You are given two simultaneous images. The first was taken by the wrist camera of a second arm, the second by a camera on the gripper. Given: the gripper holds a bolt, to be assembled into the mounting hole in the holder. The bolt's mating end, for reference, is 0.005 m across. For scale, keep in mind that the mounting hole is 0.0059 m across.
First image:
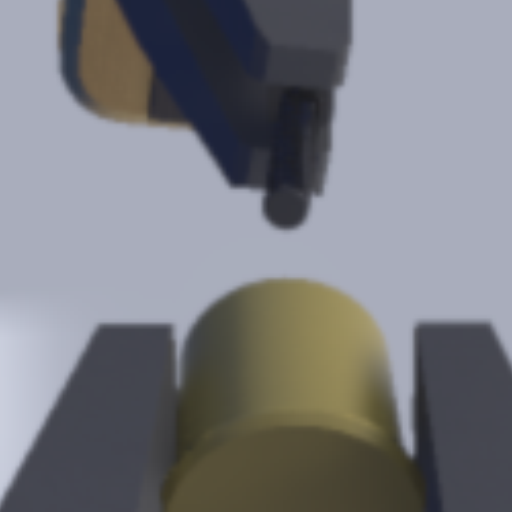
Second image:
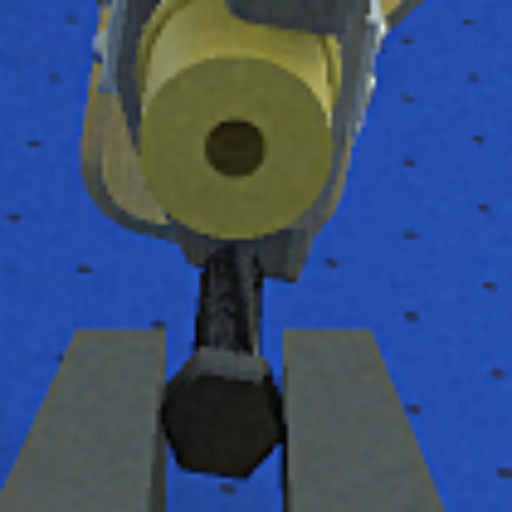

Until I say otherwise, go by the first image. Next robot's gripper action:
Swing the bolt's tail end 5 degrees left, pivoting on its tip. Shift the bolt 1 mm left. Then push it straight in.
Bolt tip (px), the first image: [285, 209]
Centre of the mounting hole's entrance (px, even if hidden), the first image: [284, 371]
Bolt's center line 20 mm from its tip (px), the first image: [295, 135]
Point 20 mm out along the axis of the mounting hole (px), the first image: [277, 265]
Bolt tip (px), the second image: [232, 270]
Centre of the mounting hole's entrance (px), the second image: [235, 148]
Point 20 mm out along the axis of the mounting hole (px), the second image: [232, 227]
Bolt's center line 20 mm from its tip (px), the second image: [226, 354]
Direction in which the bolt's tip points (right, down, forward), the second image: [0.02, -0.30, 0.95]
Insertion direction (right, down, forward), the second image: [0.02, -0.39, 0.92]
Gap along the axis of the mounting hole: 32 mm
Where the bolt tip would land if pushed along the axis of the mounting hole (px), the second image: [236, 136]
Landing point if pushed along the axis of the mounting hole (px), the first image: [297, 372]
